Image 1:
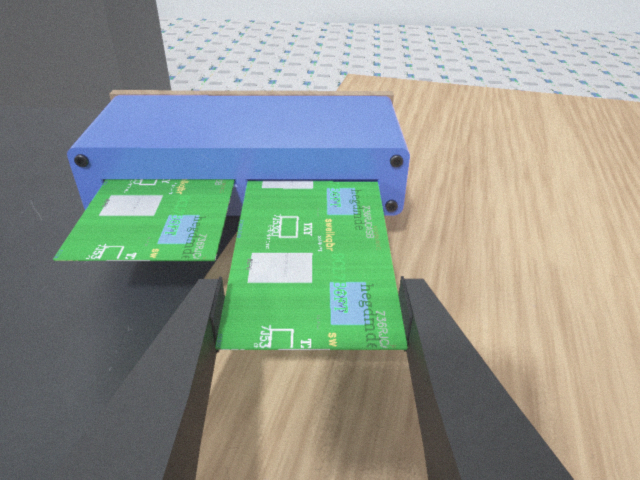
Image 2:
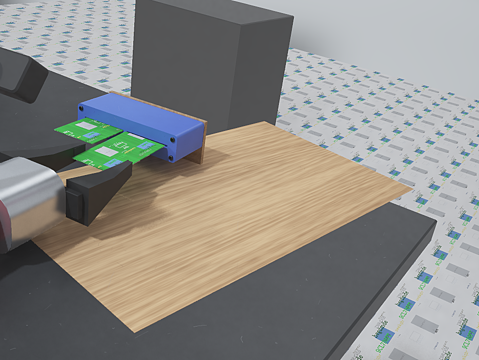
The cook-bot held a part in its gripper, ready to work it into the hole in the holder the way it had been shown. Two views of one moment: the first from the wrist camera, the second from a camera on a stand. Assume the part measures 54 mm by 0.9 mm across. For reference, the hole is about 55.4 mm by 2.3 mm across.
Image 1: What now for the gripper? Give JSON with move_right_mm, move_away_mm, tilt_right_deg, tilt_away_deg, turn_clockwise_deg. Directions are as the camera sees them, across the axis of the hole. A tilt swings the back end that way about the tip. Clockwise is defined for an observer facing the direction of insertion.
{"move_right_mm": 0.1, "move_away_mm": 1.8, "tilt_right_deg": 0, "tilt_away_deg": -3, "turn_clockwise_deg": 0}
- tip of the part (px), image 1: [312, 182]
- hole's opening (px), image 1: [313, 182]
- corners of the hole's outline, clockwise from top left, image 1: [247, 180], [378, 180], [378, 184], [247, 185]
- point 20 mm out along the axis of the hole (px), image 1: [313, 208]
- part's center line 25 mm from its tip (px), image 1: [312, 218]
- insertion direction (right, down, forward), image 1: [-0.01, -0.60, 0.80]
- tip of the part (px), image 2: [144, 138]
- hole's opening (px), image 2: [146, 139]
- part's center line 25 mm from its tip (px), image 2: [131, 146]
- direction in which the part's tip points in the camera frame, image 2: [0.47, -0.38, 0.80]
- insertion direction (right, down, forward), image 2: [0.46, -0.34, 0.82]
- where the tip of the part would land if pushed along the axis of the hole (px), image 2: [146, 137]
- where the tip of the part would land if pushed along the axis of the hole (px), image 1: [312, 178]
